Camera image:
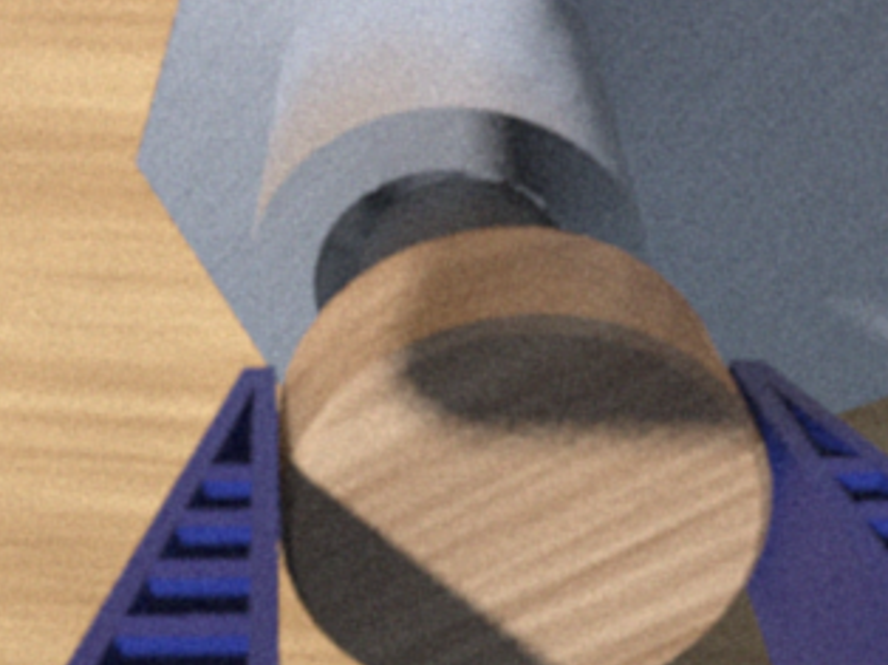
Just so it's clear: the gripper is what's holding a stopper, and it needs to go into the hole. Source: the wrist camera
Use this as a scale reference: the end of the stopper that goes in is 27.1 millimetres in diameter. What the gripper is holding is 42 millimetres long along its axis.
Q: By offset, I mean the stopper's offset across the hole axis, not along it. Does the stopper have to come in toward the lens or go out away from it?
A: out
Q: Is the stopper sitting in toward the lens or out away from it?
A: in
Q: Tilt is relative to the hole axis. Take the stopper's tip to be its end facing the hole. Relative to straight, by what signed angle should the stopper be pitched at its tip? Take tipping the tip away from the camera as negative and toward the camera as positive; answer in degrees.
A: +3°
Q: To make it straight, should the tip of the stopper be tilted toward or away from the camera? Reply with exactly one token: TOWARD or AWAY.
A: TOWARD
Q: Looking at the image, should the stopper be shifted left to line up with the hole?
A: Yes
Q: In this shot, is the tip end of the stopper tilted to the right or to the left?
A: It's tilted to the left.
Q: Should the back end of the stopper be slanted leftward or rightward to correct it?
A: It should be slanted leftward.
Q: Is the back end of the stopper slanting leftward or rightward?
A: It slants rightward.
